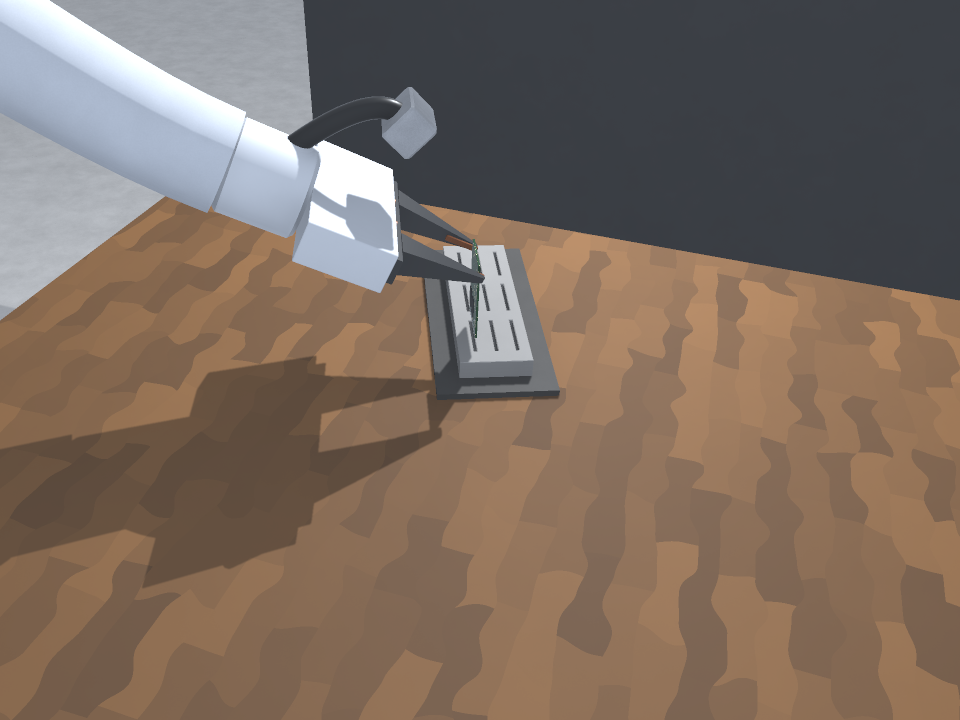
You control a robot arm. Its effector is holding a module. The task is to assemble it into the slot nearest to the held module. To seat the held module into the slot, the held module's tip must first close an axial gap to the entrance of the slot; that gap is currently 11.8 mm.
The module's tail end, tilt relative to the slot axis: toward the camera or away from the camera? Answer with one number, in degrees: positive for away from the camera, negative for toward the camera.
0
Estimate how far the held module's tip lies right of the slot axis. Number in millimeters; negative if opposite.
0
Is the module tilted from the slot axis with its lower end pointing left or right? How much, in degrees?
0 deg
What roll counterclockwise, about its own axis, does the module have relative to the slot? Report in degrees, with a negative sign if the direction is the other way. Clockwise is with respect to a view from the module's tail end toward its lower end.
0
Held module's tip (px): (473, 323)
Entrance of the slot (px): (472, 335)
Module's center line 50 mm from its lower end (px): (475, 266)
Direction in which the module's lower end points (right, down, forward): [-0.04, 0.79, 0.62]
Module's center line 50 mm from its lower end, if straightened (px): (475, 266)
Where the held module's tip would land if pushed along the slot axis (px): (472, 335)
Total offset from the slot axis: 0 mm
